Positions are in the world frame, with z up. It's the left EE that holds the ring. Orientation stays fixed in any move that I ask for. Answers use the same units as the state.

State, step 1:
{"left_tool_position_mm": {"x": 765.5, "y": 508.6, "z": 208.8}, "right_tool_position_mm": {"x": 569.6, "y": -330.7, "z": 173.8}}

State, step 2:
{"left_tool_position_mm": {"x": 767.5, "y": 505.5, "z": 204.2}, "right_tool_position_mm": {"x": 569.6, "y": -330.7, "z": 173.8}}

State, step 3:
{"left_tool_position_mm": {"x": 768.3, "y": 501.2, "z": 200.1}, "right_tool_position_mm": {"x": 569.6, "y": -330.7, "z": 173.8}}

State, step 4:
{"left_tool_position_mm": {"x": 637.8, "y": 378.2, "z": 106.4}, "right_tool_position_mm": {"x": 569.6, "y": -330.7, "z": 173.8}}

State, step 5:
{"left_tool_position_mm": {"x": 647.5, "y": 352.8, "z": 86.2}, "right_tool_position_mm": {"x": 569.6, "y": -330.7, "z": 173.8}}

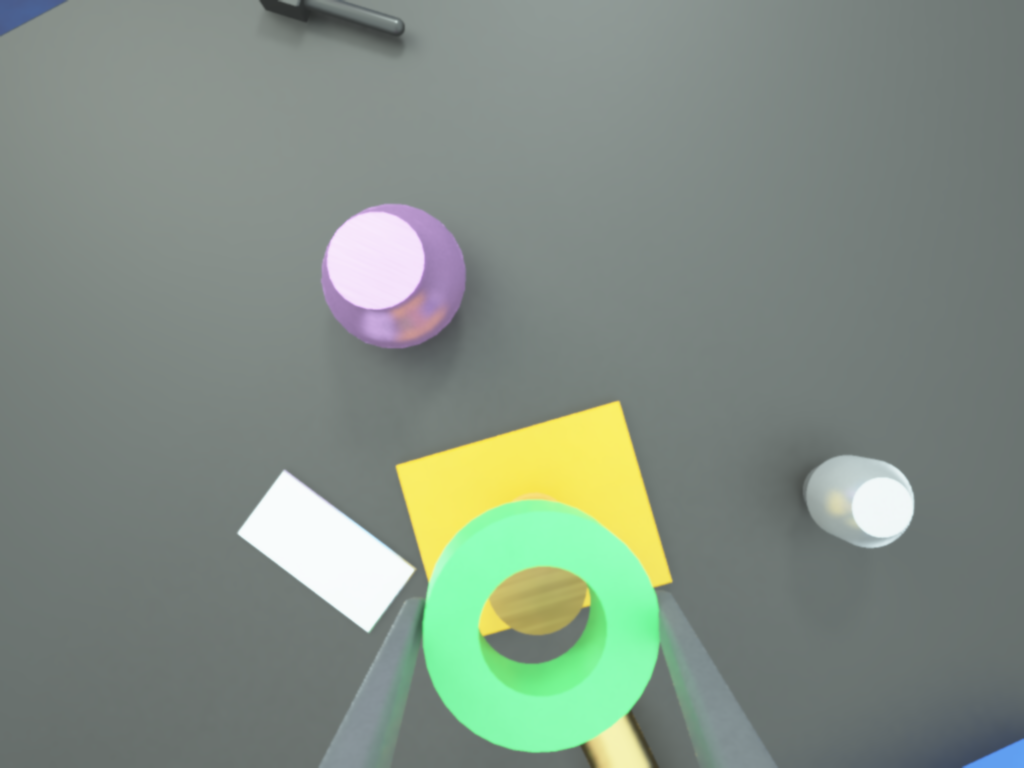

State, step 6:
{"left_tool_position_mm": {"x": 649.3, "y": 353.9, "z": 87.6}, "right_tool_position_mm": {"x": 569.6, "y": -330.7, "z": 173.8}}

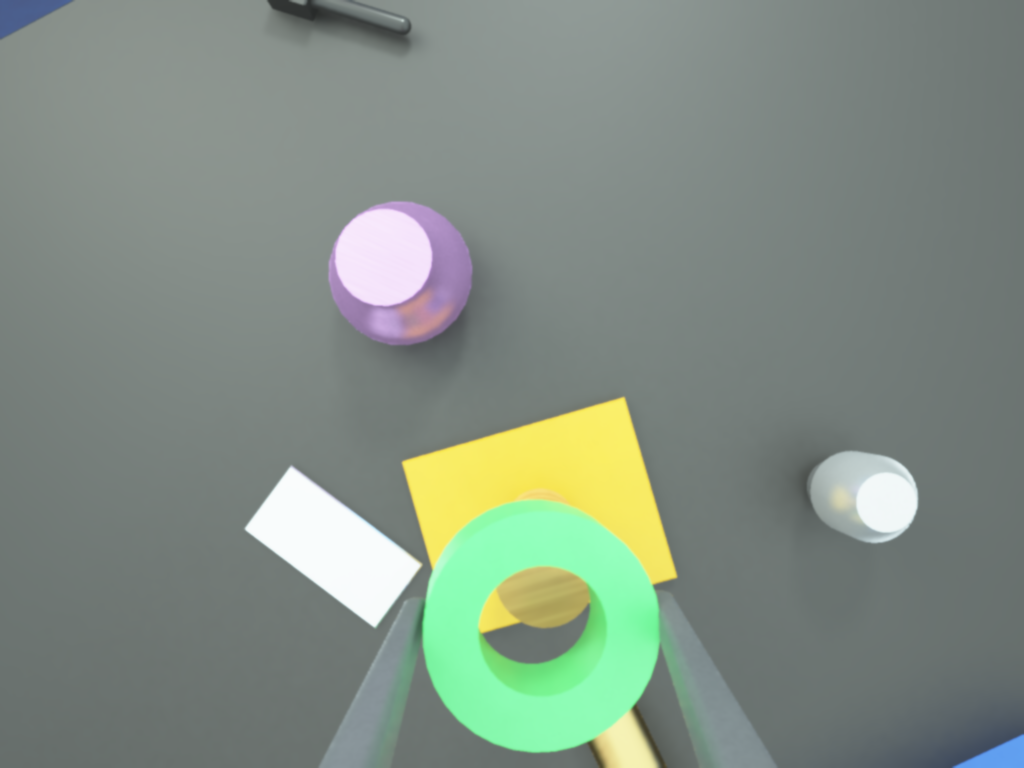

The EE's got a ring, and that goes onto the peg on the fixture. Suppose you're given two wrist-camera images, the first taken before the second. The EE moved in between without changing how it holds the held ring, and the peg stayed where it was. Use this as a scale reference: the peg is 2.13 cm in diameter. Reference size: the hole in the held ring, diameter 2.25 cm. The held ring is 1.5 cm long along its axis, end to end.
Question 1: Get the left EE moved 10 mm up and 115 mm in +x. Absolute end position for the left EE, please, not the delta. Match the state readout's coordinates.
{"x": 764.3, "y": 353.9, "z": 97.6}
